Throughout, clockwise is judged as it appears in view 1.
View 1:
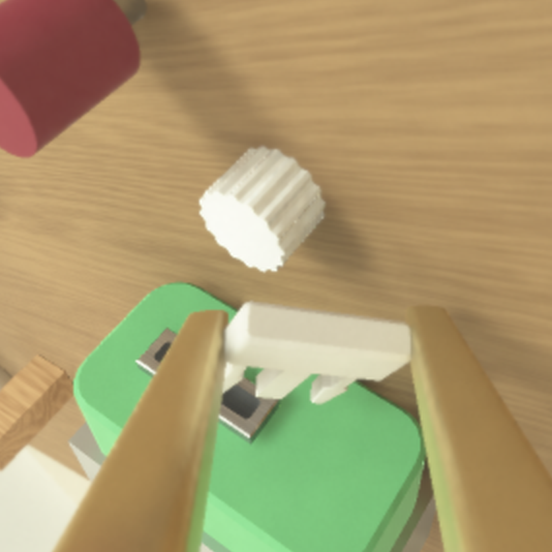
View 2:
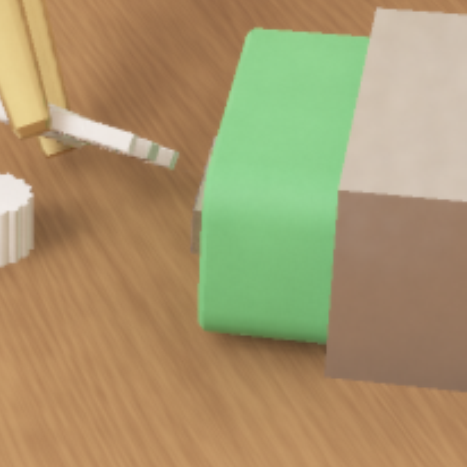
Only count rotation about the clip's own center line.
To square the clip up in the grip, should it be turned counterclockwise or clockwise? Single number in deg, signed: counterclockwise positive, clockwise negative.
2
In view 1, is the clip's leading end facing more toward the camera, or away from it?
Away
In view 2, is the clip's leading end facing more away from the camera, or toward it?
Toward
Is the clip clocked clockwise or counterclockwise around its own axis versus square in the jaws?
Clockwise
